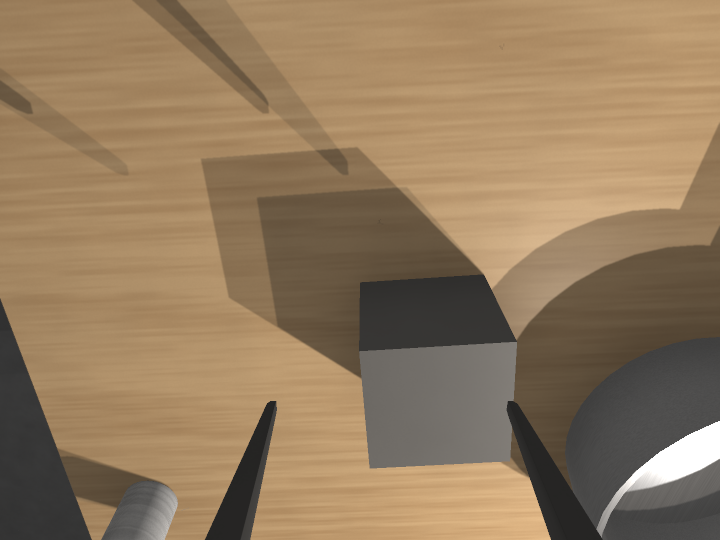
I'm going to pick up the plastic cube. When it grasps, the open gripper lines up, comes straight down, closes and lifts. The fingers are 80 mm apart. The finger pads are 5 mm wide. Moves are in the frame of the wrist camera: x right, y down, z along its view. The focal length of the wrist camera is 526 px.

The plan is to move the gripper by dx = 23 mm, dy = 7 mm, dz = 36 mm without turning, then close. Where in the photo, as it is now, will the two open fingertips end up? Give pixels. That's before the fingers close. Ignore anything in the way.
[346, 398] and [538, 398]

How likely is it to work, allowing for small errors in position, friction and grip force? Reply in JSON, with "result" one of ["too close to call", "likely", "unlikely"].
{"result": "likely"}
